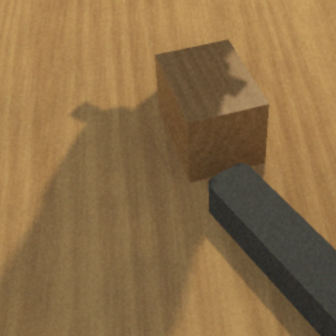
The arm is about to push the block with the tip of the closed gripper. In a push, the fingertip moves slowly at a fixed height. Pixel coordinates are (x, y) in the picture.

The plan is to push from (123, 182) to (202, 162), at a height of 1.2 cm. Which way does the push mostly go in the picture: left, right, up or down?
right

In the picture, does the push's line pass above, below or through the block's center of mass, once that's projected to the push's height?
Below it

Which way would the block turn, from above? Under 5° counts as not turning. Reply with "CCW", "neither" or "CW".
CCW
